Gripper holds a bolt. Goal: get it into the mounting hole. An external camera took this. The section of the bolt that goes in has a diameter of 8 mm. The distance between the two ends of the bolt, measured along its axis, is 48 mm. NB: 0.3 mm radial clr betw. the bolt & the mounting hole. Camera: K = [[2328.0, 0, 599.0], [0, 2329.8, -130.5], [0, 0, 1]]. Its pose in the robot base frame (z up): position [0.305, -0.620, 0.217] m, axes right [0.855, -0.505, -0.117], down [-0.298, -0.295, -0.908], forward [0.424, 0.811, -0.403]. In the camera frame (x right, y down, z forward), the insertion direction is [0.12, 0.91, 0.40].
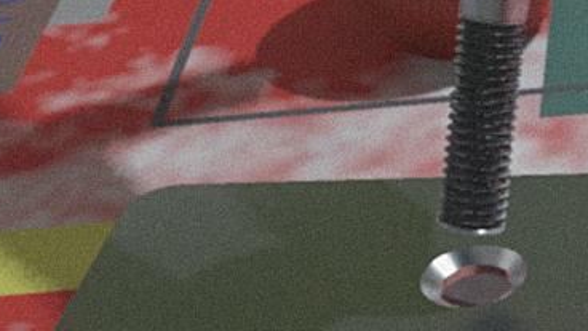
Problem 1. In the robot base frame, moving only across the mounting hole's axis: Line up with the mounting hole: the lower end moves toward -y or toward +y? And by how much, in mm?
+y, 2 mm
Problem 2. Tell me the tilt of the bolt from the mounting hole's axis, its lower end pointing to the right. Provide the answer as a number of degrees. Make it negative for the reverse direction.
-15.0
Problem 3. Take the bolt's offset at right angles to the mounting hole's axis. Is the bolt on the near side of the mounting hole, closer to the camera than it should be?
Yes
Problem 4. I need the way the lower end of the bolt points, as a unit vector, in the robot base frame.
[-0.33, -0.12, -0.94]
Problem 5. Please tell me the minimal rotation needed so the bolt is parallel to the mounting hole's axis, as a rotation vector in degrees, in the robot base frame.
[7, -19, 0]
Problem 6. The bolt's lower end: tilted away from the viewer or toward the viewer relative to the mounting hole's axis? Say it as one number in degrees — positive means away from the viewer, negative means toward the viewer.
-14.4
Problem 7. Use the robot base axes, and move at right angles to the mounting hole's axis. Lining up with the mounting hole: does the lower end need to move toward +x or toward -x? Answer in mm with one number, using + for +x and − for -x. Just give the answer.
0
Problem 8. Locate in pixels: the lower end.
[470, 225]
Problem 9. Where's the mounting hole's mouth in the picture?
[473, 275]
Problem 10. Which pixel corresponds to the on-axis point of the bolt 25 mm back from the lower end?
[493, 11]
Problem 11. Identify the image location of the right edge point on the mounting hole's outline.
[510, 269]
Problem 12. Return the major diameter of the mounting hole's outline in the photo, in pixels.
74 px
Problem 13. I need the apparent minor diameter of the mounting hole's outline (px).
41 px
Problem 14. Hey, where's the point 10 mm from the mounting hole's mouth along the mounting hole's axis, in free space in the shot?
[461, 202]
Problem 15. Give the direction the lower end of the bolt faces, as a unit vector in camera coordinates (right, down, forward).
[-0.11, 0.98, 0.14]
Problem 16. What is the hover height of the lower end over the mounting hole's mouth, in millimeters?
8 mm
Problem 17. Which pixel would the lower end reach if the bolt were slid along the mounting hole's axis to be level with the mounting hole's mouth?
[479, 282]
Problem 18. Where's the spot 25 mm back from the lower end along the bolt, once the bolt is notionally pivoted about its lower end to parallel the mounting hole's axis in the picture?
[438, 32]
